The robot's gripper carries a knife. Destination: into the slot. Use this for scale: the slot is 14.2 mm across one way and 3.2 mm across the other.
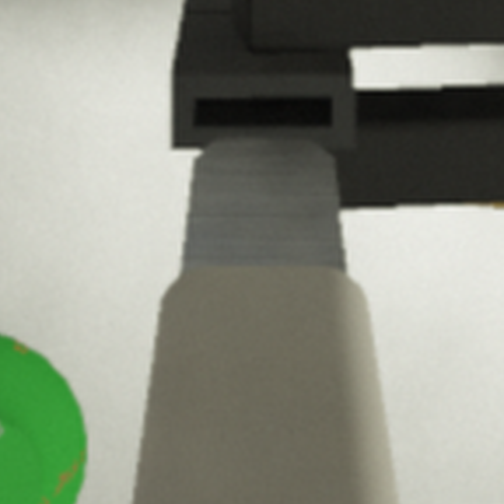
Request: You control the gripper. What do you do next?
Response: It's lined up and straight, so slide it straight in.
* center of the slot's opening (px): (262, 112)
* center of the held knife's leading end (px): (262, 143)
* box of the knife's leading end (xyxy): [216, 138, 308, 148]
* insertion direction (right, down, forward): [0.01, -0.21, 0.98]
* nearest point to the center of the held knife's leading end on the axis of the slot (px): (262, 143)
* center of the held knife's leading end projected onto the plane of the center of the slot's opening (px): (262, 112)
